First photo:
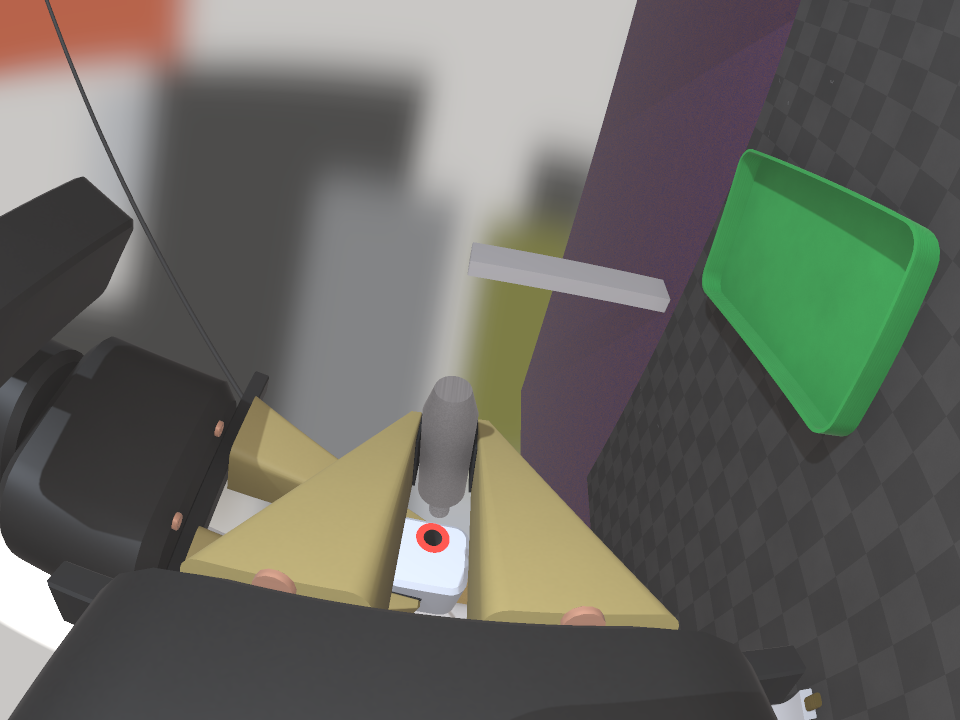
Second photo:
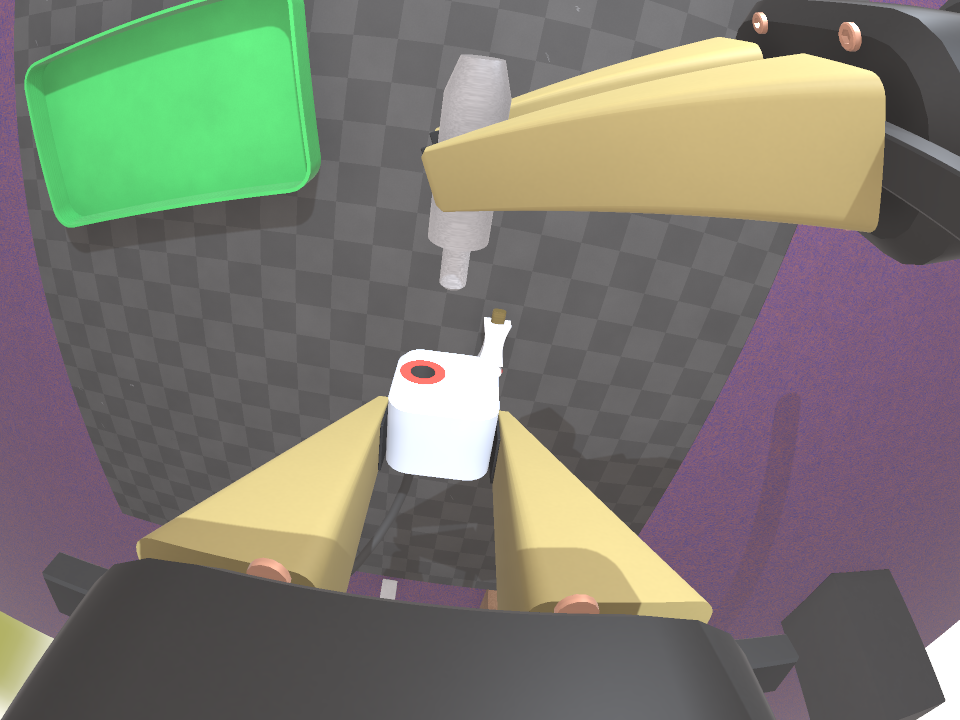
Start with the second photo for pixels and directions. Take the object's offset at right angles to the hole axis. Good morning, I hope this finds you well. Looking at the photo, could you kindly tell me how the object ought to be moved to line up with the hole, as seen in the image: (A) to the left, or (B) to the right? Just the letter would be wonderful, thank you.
A
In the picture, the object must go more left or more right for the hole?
More left
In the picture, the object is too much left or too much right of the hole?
Too much right
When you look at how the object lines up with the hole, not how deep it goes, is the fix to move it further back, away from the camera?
Yes
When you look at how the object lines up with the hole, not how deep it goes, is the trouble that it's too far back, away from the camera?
No
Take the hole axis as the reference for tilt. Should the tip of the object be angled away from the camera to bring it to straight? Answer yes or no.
no
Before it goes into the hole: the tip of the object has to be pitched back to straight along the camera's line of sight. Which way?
Toward the lens
